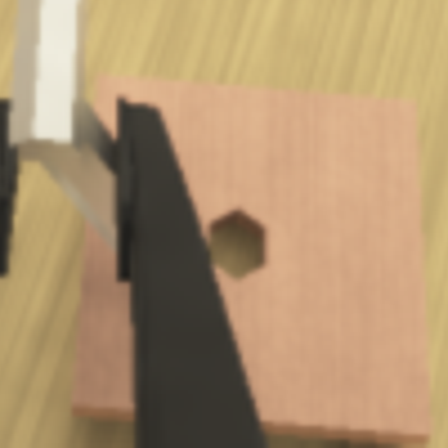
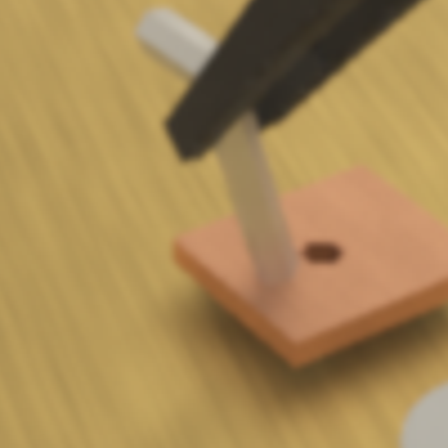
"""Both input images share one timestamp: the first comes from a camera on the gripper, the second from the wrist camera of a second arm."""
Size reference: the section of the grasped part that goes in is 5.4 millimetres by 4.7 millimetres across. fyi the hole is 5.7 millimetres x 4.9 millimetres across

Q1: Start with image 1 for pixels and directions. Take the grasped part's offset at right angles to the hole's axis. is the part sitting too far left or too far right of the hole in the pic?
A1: too far left
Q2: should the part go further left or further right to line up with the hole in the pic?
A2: further right
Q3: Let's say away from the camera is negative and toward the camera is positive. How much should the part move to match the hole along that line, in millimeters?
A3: -2.4 mm
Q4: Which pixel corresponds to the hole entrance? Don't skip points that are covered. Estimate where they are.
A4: (237, 243)
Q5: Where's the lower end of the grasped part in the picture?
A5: (153, 246)
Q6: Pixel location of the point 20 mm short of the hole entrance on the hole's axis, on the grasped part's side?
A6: (259, 161)
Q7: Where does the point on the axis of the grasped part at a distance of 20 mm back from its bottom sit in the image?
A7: (88, 164)
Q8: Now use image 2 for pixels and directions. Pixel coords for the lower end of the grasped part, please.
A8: (278, 271)
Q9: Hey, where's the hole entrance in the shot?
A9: (322, 253)
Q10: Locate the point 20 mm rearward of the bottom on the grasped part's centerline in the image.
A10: (238, 147)
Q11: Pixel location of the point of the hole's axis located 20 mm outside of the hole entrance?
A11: (326, 105)
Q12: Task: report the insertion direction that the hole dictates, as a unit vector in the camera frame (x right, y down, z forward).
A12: [0.00, 0.71, 0.70]
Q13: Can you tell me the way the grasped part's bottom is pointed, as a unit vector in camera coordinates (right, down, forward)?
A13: [0.24, 0.55, 0.80]
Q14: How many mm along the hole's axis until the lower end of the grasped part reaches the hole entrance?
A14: 0.7 mm
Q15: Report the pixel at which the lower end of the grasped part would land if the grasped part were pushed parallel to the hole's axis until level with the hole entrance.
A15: (278, 276)
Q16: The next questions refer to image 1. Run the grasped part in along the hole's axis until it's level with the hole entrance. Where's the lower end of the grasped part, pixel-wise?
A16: (152, 249)
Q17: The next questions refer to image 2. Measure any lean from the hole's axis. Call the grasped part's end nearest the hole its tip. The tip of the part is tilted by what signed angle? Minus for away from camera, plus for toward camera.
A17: -11°
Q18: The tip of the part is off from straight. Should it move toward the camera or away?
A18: toward
